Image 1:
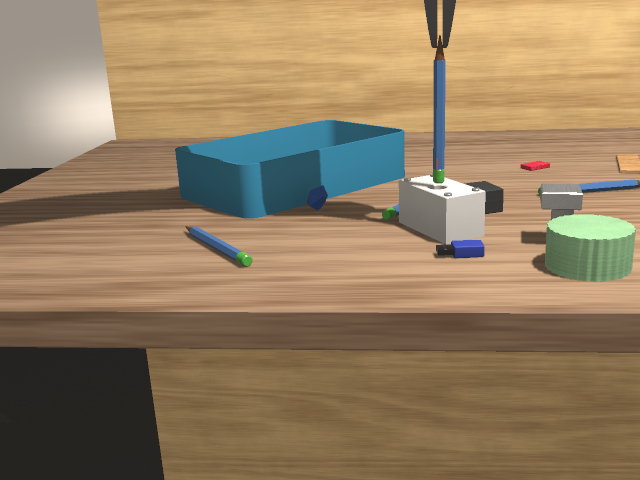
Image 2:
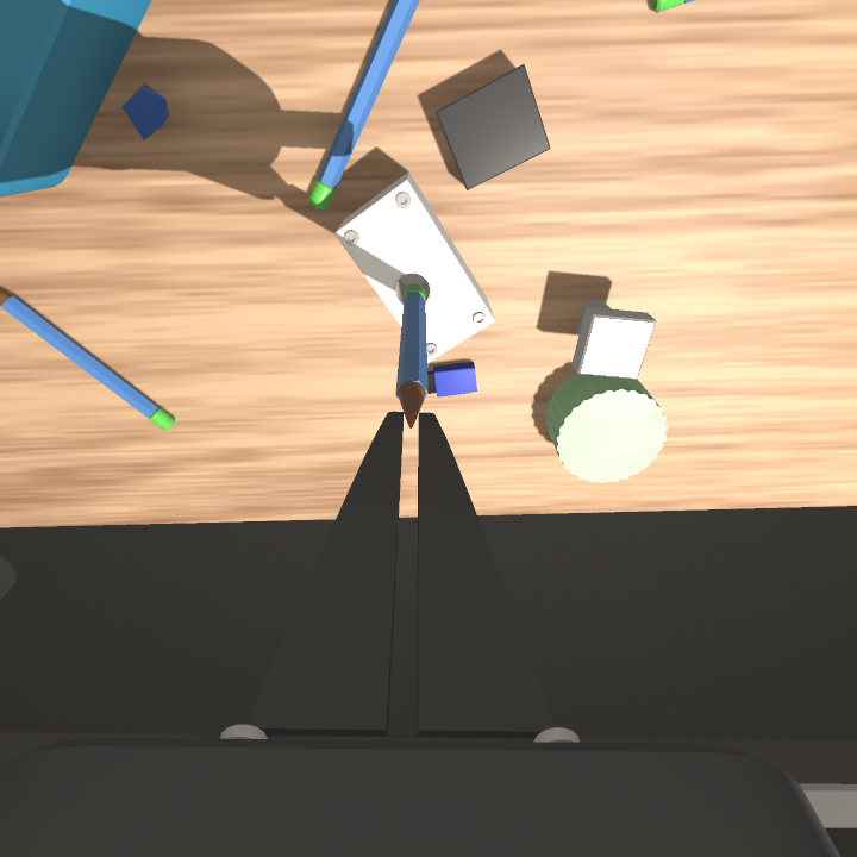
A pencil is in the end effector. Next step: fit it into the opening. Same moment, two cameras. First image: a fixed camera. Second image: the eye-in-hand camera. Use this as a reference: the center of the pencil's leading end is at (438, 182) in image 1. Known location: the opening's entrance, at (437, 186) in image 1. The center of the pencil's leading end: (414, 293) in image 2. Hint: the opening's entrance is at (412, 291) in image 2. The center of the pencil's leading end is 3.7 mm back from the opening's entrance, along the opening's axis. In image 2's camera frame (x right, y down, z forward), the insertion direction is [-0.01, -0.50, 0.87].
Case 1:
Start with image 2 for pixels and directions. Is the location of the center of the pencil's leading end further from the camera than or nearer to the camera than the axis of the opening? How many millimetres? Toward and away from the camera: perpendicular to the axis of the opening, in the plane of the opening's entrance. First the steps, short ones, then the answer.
Image 2: leading end at (414, 293), opening at (412, 291)
Image 1: leading end at (438, 182), opening at (437, 186)
Let g be the gap along the axis, d the offset away from image 2's camera, and s the offset to the right in image 2
s ≈ 1.0 mm
In image 2 it looks 1.0 mm out along the axis: 0.27 g + 0.96 d - 0.01 s = 1.0
In image 1 it looks 3.6 mm out along the axis: 0.97 g - 0.25 d - 0.01 s = 3.6
Solving: g = 3.7 mm, d = 0.0 mm
Final answer: 0.0 mm
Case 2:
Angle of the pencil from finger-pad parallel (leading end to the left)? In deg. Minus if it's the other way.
0
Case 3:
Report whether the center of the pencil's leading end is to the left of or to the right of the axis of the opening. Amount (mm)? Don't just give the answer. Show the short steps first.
Leading end at (414, 293), opening at (412, 291)
Gap along the axis ≈ 3.7 mm
Pushed straight in, it lands at (414, 291)
Its miss has a component of 2.3 px to the right
Scale that way ≈ 2.24 px/mm
Offset = 2.3 / 2.24 = 1.0 mm
Final answer: 1.0 mm right
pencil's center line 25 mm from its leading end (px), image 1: (438, 152)
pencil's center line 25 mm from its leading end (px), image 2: (414, 311)
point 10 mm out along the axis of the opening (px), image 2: (412, 297)
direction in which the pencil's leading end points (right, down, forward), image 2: [-0.01, -0.51, 0.86]
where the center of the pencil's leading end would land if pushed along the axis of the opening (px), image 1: (438, 186)
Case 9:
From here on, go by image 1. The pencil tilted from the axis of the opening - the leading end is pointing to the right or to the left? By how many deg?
0 degrees
